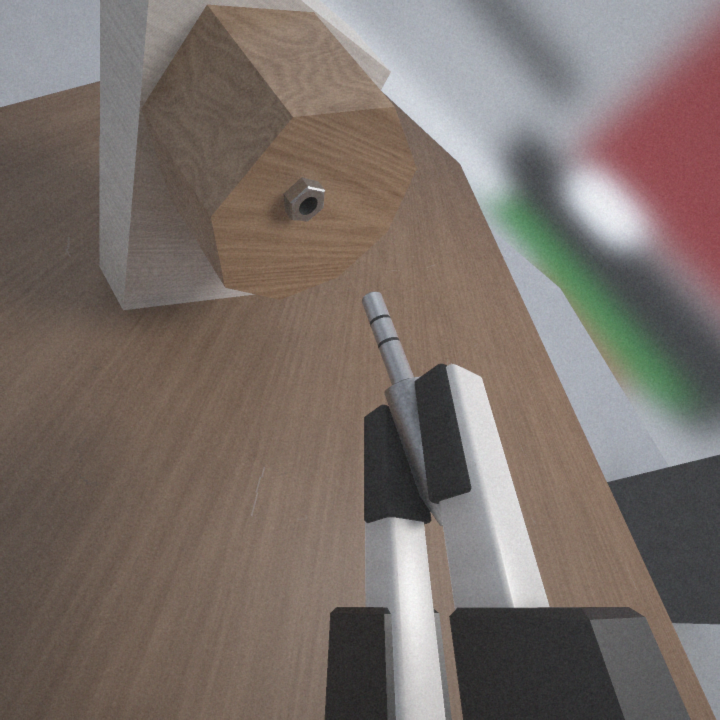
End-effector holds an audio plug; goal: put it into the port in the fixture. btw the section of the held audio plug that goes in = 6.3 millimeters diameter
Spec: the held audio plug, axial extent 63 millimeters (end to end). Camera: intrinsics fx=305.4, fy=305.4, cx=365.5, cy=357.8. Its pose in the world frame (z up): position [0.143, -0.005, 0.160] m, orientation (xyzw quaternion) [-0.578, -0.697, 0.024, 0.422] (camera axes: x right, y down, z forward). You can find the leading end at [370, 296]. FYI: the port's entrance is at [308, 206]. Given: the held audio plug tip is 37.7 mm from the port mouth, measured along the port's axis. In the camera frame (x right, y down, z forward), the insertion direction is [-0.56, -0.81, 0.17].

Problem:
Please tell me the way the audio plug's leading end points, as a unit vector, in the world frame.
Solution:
[-0.93, -0.37, 0.05]
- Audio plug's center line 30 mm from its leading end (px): [404, 386]
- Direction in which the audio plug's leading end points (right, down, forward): [-0.30, -0.88, 0.37]
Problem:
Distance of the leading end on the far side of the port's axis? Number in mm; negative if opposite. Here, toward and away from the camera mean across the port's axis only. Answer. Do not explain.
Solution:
-1
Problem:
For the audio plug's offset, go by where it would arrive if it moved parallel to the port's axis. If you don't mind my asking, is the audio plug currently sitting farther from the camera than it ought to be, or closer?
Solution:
closer
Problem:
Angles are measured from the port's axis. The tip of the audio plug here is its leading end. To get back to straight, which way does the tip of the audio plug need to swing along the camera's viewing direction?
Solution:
Toward the camera
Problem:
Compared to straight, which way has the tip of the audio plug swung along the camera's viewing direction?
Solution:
Away from the camera
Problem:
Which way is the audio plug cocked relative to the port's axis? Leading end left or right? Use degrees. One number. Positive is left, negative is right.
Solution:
-13
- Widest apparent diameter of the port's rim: 22 px
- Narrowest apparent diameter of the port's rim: 14 px
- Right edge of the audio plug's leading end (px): [377, 292]
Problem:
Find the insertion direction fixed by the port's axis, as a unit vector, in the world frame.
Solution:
[-0.76, -0.65, 0.00]
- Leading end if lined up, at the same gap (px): [373, 295]
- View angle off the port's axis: 53°
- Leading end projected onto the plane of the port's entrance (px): [305, 205]
